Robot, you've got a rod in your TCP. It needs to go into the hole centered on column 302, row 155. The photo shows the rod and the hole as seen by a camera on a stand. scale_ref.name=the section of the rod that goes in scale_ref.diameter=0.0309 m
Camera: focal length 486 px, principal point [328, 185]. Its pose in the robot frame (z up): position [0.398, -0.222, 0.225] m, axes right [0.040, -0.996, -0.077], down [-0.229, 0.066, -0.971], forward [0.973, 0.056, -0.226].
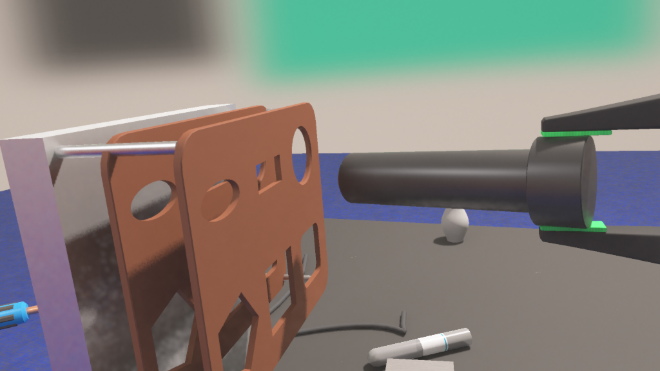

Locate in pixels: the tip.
[350, 177]

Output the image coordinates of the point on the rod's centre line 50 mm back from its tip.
[425, 179]

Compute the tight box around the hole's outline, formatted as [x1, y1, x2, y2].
[292, 127, 311, 182]

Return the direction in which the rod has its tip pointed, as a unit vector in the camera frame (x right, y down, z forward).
[-0.80, -0.02, 0.60]

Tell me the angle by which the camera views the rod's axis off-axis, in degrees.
56°

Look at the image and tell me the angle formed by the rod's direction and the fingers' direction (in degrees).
18°

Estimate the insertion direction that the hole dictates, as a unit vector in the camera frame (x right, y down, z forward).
[-0.96, 0.01, 0.29]

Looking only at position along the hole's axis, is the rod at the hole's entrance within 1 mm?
No

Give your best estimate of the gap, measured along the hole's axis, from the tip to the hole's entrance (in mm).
26 mm

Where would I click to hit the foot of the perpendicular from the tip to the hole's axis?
[344, 154]

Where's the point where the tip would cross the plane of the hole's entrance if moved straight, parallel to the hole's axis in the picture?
[310, 178]

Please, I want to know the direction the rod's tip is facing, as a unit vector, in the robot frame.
[0.56, 0.83, -0.05]

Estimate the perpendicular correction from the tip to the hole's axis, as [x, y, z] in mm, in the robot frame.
[-9.8, 2.4, 16.6]

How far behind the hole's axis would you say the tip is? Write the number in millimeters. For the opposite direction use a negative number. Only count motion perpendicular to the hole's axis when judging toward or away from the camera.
+13

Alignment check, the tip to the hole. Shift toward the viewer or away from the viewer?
Toward

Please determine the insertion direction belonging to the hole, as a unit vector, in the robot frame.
[0.24, 0.97, 0.00]

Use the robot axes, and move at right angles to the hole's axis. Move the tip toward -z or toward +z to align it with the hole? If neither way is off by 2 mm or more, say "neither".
+z

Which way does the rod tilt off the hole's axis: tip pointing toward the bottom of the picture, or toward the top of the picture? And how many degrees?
Up, 1°

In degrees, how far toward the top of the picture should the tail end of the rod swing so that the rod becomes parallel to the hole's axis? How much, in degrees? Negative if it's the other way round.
+1

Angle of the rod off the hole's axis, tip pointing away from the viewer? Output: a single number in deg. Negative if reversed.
+20

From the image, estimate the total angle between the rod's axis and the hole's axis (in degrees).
20°
